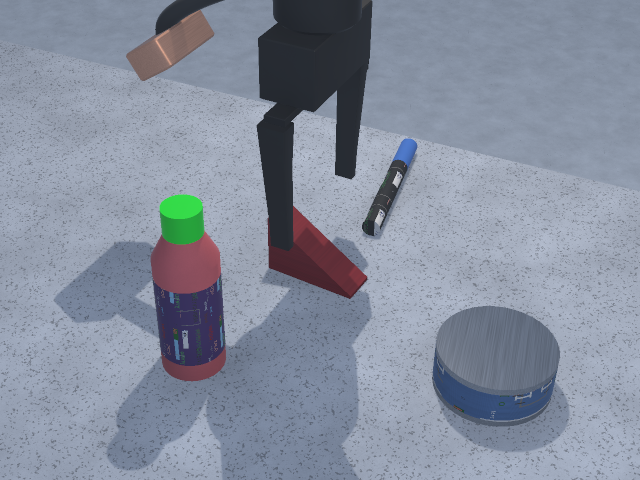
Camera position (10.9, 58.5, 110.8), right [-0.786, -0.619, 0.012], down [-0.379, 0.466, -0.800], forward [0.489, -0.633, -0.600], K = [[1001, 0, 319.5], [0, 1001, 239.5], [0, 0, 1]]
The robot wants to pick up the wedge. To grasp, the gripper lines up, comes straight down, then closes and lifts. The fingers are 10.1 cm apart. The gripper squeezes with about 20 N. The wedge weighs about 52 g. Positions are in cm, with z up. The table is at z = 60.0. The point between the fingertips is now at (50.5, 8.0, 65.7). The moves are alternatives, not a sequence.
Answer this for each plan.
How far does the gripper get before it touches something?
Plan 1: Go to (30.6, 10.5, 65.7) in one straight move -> All the way
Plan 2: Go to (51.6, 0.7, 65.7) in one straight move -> All the way
